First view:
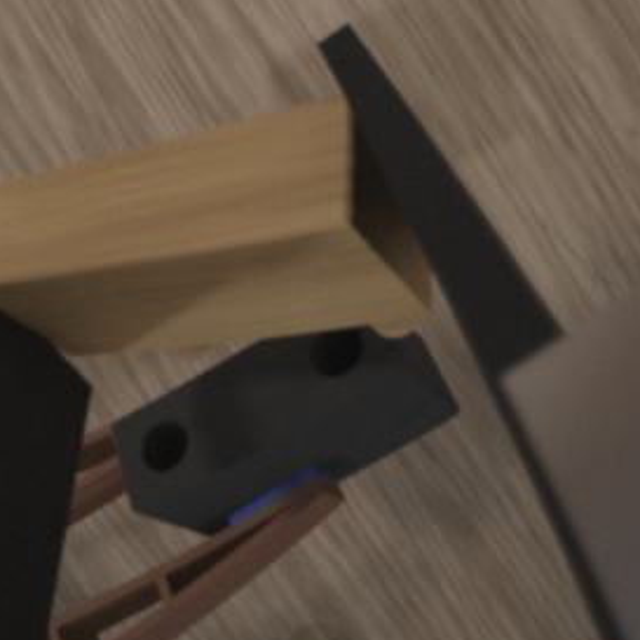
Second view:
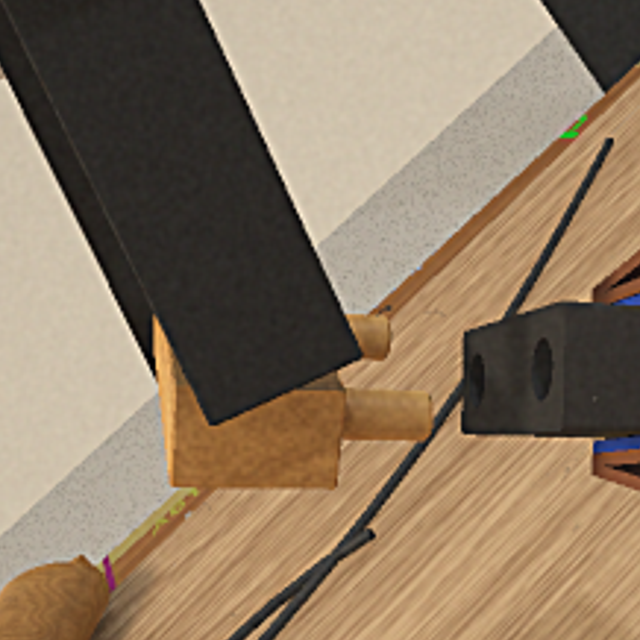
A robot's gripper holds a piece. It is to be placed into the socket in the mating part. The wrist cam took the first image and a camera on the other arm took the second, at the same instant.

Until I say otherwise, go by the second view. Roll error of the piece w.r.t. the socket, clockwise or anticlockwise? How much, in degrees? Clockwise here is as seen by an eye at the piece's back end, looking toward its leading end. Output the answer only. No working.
Clockwise, 26°

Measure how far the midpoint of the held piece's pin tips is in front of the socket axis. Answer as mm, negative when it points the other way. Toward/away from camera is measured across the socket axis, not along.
-12.8

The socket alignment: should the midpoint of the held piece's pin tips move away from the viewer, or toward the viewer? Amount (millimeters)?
Toward, 12.8 mm

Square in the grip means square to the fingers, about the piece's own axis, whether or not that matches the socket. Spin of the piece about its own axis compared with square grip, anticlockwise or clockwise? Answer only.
Clockwise

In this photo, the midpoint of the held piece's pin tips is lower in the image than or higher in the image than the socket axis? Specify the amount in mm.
Lower, 0.5 mm
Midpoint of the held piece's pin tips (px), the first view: [291, 328]
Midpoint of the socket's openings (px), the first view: [247, 400]
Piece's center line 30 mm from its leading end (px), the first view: [154, 219]
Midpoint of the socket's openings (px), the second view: [506, 375]
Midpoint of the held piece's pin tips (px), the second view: [406, 374]
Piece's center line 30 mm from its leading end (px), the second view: [190, 366]
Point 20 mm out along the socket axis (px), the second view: [362, 369]
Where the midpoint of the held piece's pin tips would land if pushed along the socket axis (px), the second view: [479, 377]
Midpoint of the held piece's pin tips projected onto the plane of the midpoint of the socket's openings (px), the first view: [327, 356]
